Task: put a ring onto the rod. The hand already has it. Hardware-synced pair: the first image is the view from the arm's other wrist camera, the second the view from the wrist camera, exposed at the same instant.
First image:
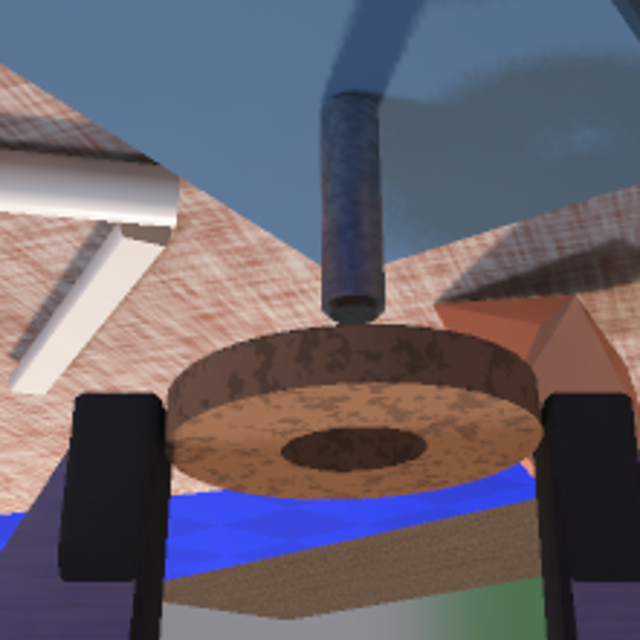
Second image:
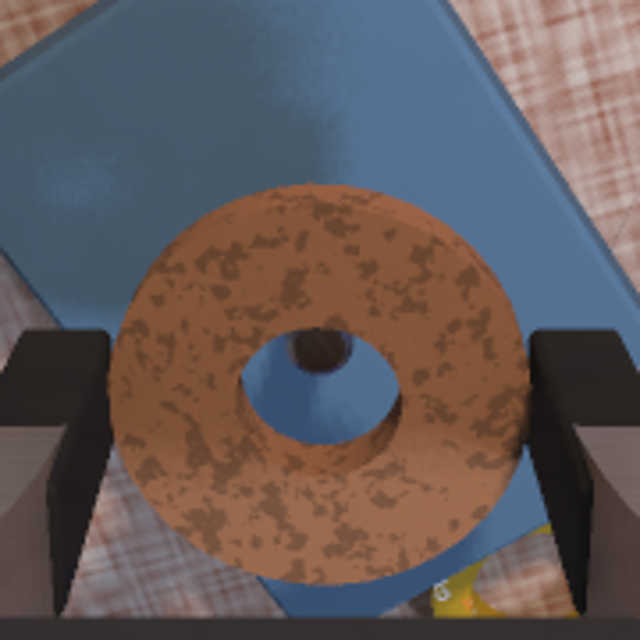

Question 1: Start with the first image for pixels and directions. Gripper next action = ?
It's lined up and straight, so slide it straight on.
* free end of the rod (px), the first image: (353, 315)
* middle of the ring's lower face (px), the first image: (352, 397)
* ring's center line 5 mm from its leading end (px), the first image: (354, 446)
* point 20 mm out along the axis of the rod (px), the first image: (358, 512)
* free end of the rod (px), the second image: (319, 348)
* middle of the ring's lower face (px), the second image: (321, 374)
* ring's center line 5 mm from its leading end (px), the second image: (318, 401)
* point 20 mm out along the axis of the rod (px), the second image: (313, 458)
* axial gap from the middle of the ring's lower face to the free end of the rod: 8 mm
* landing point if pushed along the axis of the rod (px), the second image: (322, 334)
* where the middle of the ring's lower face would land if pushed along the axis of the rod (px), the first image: (350, 321)

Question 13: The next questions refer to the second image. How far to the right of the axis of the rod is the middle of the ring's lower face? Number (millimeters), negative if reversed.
0
